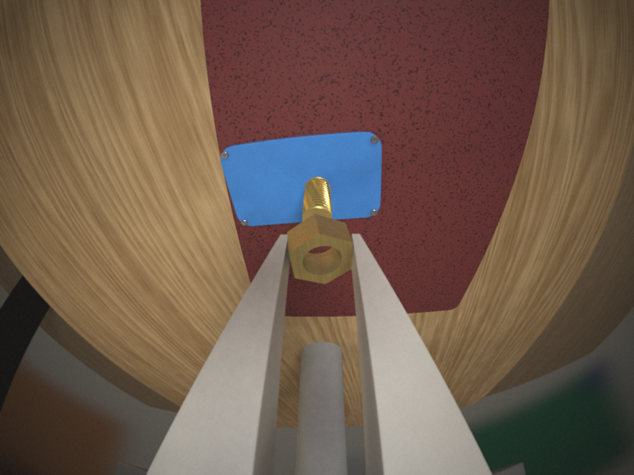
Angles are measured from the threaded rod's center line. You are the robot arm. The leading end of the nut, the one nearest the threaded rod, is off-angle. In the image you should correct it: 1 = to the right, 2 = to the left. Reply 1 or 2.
1

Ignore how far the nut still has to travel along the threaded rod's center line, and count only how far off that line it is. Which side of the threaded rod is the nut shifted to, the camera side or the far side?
The camera side, 4.2 mm.
